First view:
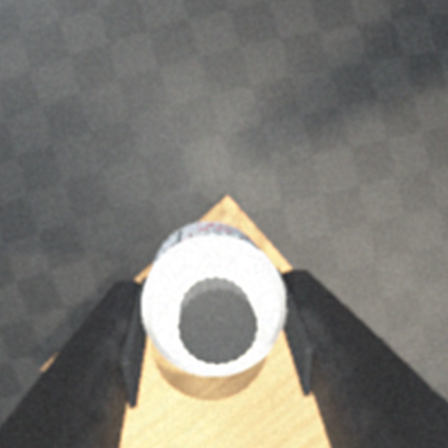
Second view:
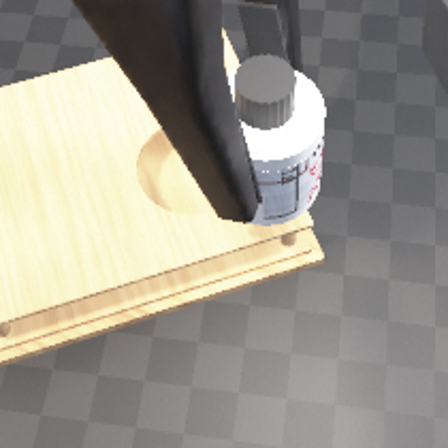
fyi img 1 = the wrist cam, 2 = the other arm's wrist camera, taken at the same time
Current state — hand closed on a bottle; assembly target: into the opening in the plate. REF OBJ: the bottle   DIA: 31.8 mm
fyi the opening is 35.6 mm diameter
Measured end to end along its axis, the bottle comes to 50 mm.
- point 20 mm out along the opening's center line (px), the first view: (211, 373)
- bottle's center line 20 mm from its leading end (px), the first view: (211, 292)
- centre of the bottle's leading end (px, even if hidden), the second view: (265, 182)
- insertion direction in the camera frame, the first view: [-0.03, -0.29, 0.96]
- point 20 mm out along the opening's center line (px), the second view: (190, 125)
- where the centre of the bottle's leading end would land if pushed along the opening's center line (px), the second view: (265, 188)
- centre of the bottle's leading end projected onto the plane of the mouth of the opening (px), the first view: (208, 273)
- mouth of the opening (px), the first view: (209, 348)
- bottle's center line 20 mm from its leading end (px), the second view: (265, 143)

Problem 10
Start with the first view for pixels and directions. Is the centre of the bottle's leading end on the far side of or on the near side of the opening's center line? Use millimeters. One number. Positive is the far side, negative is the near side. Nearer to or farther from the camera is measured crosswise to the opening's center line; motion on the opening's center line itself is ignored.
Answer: -23.1

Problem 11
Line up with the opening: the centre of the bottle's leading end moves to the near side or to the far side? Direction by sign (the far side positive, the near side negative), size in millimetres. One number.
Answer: 23.1

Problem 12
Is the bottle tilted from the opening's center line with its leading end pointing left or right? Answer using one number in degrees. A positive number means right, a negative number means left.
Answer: -1.3
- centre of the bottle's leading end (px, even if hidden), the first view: (209, 275)
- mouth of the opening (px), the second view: (194, 164)

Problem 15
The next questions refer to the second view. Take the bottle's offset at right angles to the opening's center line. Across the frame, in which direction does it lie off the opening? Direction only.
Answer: right

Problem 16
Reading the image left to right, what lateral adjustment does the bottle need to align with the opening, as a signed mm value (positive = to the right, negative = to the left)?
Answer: -21.1 mm

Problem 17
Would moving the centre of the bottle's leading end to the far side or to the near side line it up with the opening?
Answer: far side

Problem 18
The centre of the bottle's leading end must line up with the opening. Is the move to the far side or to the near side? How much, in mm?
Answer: 9.5 mm to the far side
